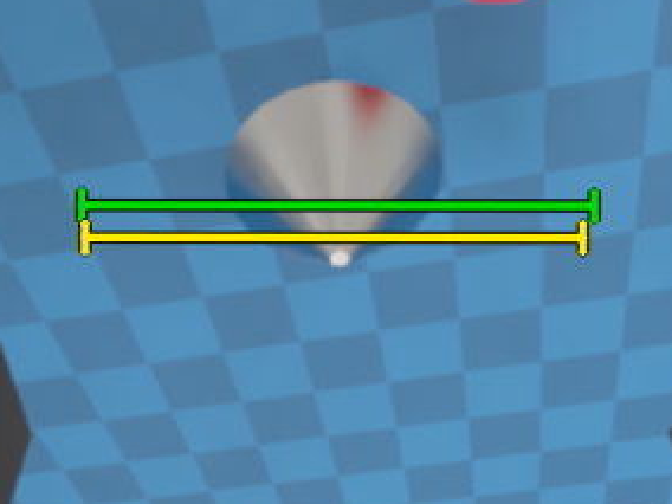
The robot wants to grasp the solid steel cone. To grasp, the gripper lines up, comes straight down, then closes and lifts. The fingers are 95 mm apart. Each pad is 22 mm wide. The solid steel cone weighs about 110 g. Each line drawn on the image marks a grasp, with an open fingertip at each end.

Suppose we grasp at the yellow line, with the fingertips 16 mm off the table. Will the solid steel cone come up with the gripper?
No.
